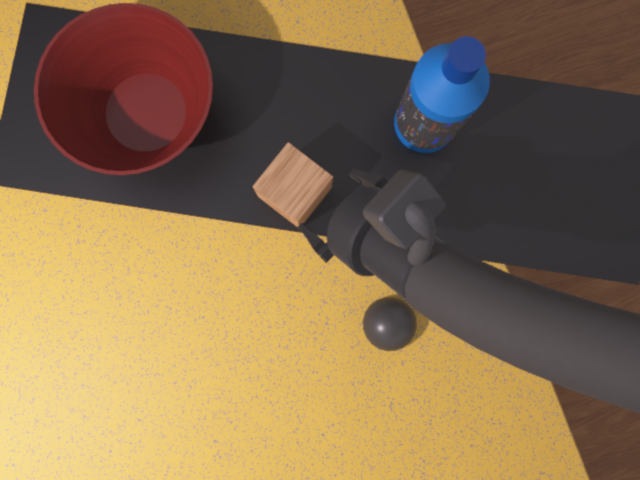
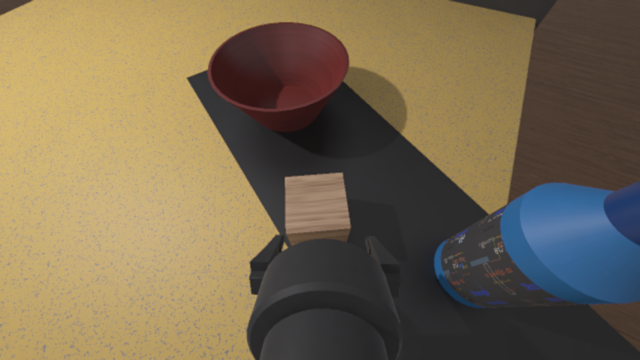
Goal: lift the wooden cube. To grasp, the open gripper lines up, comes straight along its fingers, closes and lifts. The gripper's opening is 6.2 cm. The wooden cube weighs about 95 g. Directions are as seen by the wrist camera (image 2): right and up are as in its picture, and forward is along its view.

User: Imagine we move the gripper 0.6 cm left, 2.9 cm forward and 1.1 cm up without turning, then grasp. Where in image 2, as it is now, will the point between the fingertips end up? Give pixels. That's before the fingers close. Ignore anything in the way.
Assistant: (317, 218)

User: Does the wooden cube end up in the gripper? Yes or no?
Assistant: Yes
